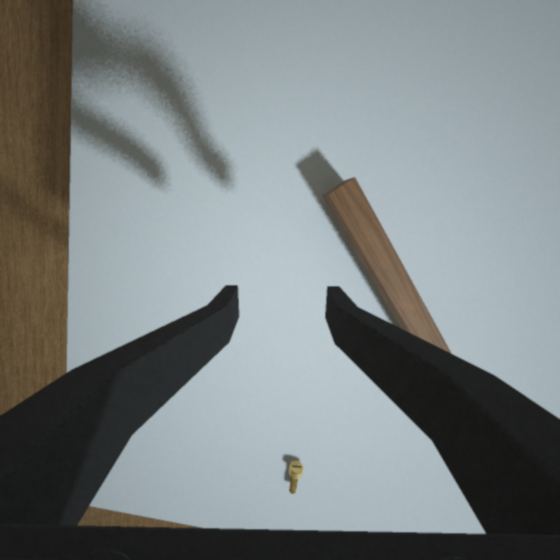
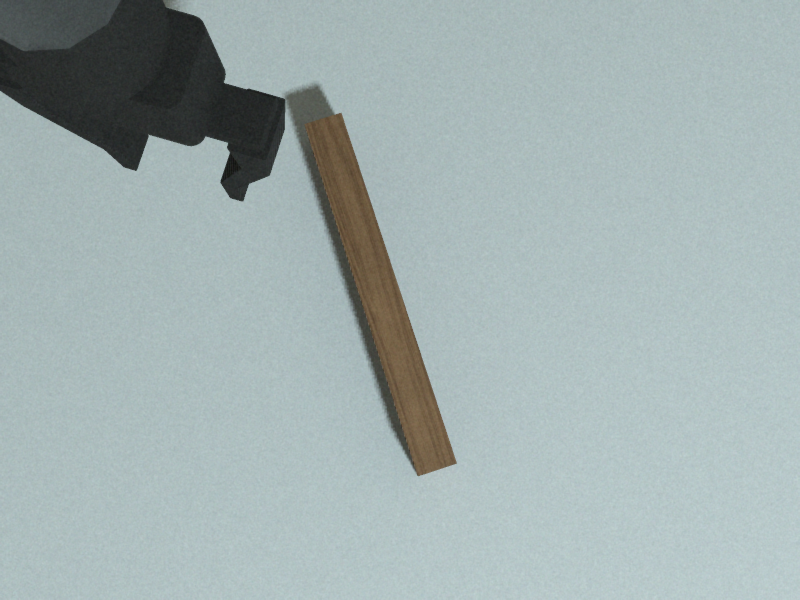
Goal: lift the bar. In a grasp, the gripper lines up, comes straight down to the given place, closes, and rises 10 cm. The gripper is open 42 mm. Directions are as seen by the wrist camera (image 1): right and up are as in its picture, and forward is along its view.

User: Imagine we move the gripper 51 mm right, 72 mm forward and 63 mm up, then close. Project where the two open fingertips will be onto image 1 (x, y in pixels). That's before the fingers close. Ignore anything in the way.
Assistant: (320, 212) and (375, 212)

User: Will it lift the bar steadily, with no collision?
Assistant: Yes.
